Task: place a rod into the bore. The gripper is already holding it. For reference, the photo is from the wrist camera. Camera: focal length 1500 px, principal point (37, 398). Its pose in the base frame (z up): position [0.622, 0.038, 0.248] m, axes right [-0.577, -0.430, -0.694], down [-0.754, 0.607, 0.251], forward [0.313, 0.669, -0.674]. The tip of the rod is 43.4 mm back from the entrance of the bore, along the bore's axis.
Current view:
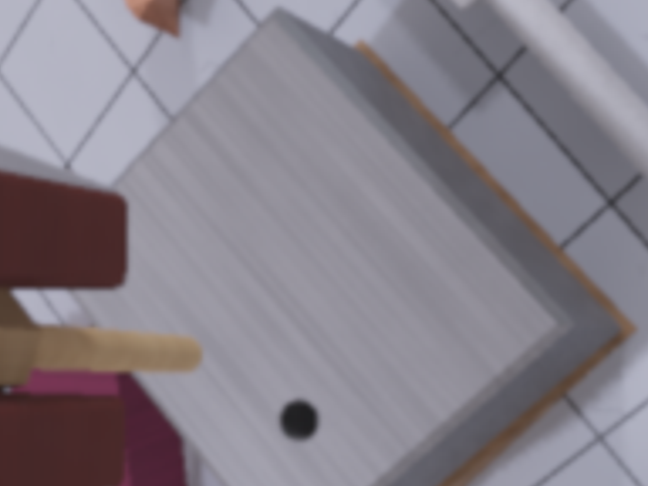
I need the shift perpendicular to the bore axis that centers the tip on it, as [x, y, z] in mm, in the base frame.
[-7.9, 6.8, 2.5]

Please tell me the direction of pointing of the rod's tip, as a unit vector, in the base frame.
[-0.01, 0.37, -0.93]

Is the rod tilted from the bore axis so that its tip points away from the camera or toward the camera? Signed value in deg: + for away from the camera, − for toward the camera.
1

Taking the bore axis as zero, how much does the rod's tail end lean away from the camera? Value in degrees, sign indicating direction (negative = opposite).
-1

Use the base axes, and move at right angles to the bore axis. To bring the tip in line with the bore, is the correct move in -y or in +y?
+y

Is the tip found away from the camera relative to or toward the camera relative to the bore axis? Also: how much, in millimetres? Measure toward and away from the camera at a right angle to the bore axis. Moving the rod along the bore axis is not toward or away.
toward, 0.8 mm

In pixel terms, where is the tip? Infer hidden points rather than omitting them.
(187, 354)

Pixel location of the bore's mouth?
(298, 420)

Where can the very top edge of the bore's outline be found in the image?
(297, 399)

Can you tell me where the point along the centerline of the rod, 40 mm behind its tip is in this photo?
(42, 346)

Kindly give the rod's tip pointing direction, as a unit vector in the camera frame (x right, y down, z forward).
[0.50, 0.00, 0.87]

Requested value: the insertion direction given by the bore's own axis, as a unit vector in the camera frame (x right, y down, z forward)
[0.50, -0.03, 0.86]

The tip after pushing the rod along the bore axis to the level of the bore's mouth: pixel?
(299, 354)

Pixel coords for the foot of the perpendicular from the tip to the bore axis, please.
(186, 433)
